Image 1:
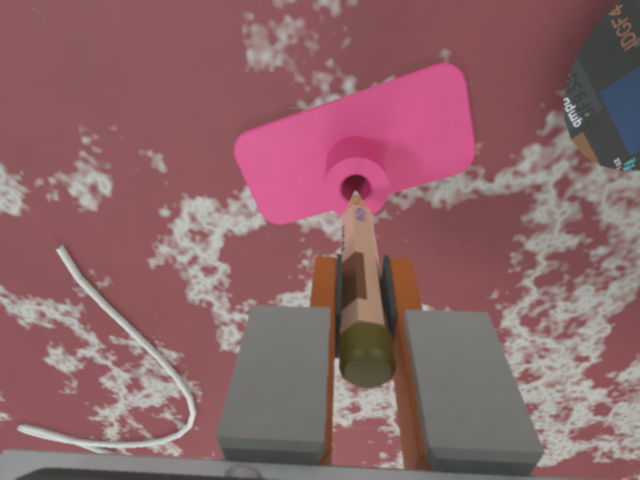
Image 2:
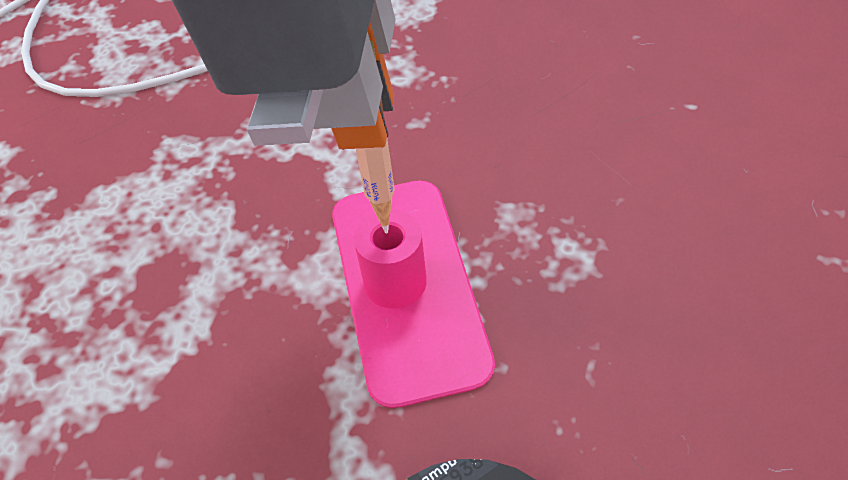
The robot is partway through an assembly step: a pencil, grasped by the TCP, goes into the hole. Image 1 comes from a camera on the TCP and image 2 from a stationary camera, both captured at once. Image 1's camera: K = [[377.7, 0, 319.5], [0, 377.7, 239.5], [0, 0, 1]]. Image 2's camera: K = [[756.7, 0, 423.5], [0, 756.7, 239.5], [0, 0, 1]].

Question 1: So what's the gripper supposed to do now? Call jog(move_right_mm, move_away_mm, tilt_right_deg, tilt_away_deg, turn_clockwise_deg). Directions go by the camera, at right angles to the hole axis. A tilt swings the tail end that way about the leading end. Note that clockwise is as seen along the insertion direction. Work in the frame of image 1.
jog(0.1, -0.2, 0, 0, 0)
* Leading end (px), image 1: (355, 192)
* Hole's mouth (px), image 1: (355, 189)
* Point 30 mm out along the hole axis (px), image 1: (358, 225)
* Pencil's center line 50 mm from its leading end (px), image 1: (360, 264)
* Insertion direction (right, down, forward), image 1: [0.06, -0.50, 0.87]
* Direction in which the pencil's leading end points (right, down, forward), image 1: [0.06, -0.50, 0.87]
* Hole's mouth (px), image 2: (387, 235)
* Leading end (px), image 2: (386, 232)
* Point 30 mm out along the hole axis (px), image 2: (378, 182)
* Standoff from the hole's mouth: 2.1 mm
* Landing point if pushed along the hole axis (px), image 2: (387, 235)
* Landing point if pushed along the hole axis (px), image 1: (355, 190)
